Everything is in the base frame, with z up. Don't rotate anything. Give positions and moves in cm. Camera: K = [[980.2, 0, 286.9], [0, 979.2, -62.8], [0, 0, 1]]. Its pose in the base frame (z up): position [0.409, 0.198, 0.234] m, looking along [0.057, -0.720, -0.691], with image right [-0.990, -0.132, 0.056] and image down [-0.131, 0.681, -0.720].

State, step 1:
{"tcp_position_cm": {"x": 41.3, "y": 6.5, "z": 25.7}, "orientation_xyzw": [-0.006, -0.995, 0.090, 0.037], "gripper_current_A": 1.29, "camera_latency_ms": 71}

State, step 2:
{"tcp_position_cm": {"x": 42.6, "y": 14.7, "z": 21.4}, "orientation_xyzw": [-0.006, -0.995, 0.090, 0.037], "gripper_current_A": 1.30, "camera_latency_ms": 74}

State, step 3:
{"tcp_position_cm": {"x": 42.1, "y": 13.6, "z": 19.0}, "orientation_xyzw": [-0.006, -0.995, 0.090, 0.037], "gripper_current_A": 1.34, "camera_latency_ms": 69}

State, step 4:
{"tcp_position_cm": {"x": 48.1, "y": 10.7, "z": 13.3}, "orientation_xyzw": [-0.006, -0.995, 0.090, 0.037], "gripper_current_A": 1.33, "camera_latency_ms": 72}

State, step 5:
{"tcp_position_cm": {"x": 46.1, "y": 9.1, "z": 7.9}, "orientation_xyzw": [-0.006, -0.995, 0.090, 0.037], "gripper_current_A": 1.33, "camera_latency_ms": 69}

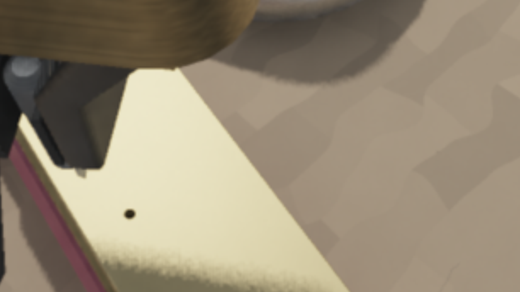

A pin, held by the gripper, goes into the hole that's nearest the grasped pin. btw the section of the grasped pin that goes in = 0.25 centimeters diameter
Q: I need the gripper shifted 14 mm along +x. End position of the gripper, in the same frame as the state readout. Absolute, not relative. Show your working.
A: Now at {"x": 46.1, "y": 9.1, "z": 7.9}
Move by {"x": 1.4, "y": 0.0, "z": 0.0}
x: 46.1 + 1.4 = 47.5
y: 9.1 + 0.0 = 9.1
z: 7.9 + 0.0 = 7.9
Final answer: {"x": 47.5, "y": 9.1, "z": 7.9}
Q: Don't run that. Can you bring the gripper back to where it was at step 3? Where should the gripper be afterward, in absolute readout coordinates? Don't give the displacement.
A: {"x": 42.1, "y": 13.6, "z": 19.0}
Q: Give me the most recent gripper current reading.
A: 1.33 A
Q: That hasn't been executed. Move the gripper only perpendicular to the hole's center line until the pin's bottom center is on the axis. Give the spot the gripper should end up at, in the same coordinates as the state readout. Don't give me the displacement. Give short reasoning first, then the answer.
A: Now at {"x": 46.1, "y": 9.1, "z": 7.9}
Move by {"x": -0.8, "y": -0.3, "z": 0.0}
x: 46.1 - 0.8 = 45.3
y: 9.1 - 0.3 = 8.8
z: 7.9 + 0.0 = 7.9
Final answer: {"x": 45.3, "y": 8.8, "z": 7.9}
